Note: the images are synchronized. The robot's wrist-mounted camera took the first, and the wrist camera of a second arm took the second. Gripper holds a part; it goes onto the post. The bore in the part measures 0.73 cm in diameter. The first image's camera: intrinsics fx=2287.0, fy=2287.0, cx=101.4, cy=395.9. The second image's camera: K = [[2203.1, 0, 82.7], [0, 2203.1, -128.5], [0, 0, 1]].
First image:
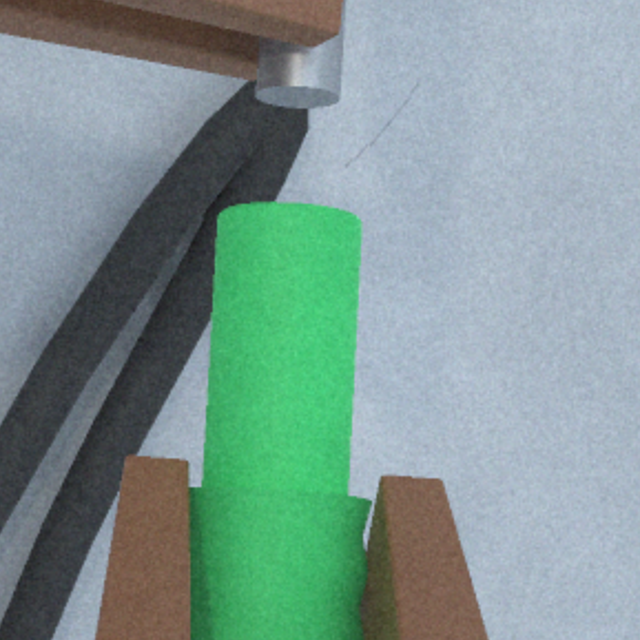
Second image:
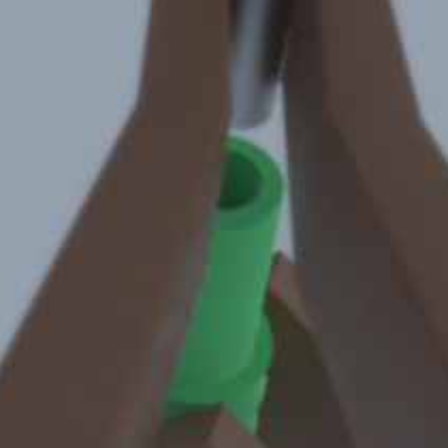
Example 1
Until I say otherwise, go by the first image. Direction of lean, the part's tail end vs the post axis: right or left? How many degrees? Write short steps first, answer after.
Leading end at (290, 216)
30 mm back along its center line: (269, 596)
If it were straight, that would be at (266, 595)
The difference has a component of 2.9 px right
At about 12.94 px/mm, that's 2.9 / 12.94 = 0.2 mm
Its tail end leans asin(0.2 / 30) = 0° that way
Answer: 0 degrees
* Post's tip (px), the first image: (297, 97)
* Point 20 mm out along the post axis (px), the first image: (282, 345)
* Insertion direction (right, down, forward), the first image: [0.07, -0.99, 0.13]
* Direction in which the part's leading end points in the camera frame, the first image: [0.06, -0.99, 0.12]
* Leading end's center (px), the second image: (221, 178)
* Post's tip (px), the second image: (235, 101)
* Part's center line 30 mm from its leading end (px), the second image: (183, 387)
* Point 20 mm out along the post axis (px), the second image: (209, 256)
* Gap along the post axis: 9.7 mm
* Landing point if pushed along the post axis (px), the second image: (234, 100)
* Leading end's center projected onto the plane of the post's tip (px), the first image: (297, 97)
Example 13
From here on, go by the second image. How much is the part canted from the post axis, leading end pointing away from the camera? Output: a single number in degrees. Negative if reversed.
-1
